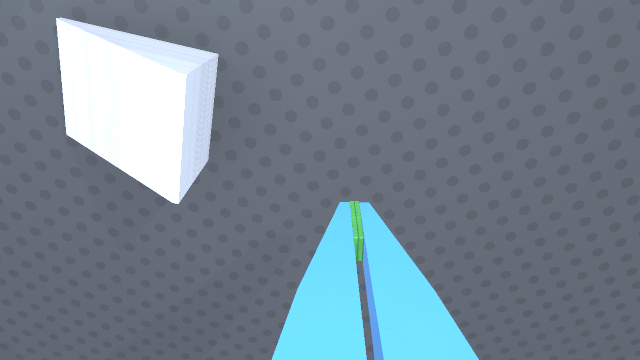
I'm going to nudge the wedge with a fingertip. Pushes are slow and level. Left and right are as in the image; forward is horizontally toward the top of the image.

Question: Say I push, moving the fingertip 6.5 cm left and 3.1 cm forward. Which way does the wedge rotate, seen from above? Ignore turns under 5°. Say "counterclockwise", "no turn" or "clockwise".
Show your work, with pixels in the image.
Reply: The push goes from [353, 211] to [164, 132].
In the image, it goes mostly left.
The center of mass is at [148, 108]. Projected to the push's height, it's at [133, 119].
The push's line passes through the center of mass.
Pushing left, through the center of mass, slides it with almost no turn.
Answer: no turn

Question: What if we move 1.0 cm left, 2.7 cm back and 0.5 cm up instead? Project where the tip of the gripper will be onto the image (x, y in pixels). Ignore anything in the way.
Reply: [325, 276]
